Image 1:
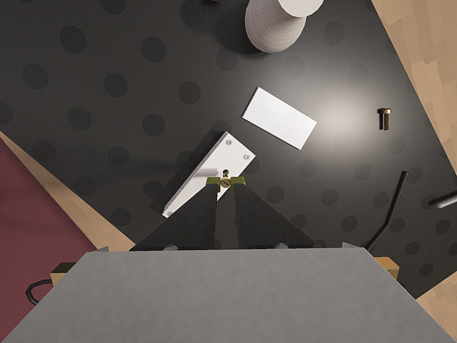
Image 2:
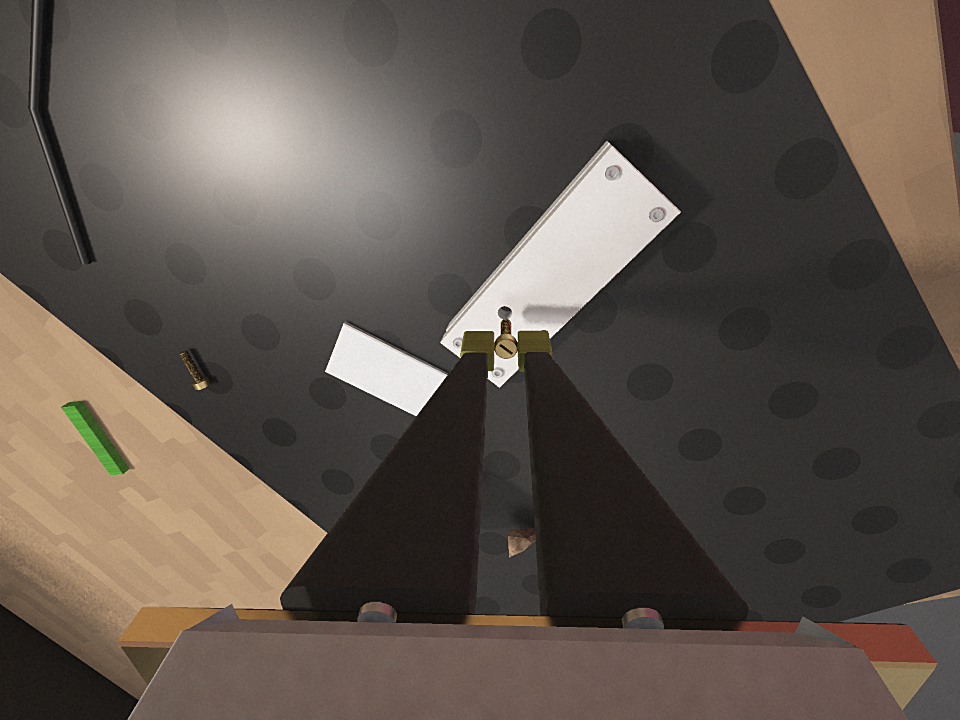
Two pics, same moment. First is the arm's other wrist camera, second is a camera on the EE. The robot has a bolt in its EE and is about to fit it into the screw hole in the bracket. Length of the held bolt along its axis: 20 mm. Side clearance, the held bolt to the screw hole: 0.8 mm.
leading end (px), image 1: [225, 175]

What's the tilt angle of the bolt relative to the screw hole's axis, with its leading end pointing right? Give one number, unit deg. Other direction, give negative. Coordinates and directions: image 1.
5

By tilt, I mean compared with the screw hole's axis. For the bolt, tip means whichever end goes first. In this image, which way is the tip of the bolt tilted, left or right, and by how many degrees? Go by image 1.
Right, 5 degrees
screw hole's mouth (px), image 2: [504, 312]
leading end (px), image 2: [505, 323]
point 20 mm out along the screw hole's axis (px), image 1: [228, 179]

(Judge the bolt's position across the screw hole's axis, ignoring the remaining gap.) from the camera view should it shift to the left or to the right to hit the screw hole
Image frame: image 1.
to the right

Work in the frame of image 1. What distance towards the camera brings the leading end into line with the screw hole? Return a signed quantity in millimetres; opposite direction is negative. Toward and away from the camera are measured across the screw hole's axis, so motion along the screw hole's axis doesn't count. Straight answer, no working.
-0.5

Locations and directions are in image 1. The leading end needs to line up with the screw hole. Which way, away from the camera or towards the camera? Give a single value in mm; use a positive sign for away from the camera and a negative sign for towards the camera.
0.5
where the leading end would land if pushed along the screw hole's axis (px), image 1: [224, 172]
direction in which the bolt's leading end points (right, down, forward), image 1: [-0.02, -0.28, 0.96]
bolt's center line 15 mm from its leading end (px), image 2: [506, 342]
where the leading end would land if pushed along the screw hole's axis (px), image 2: [508, 313]
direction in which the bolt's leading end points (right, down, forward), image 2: [0.04, -0.49, 0.87]
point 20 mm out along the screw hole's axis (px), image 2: [499, 336]
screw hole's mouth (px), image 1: [225, 172]
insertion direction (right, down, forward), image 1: [-0.11, -0.27, 0.96]
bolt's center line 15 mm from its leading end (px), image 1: [225, 181]
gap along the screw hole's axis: 8.9 mm

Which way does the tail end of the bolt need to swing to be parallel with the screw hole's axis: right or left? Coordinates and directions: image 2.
left

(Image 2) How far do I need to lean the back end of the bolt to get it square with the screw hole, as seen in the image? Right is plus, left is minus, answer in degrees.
-5°

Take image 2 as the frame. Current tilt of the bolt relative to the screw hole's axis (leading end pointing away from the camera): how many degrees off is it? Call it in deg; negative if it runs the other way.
1
